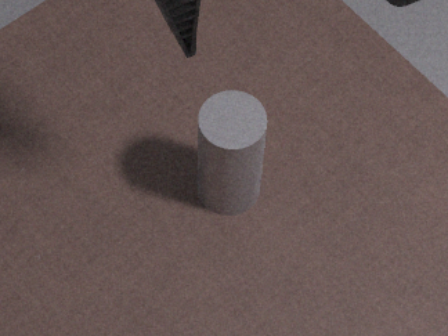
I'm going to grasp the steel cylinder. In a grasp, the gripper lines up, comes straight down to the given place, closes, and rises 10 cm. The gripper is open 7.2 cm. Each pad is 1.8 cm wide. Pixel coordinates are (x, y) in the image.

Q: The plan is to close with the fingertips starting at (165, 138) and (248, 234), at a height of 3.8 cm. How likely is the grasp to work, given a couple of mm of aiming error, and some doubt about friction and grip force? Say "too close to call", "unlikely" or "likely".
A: too close to call
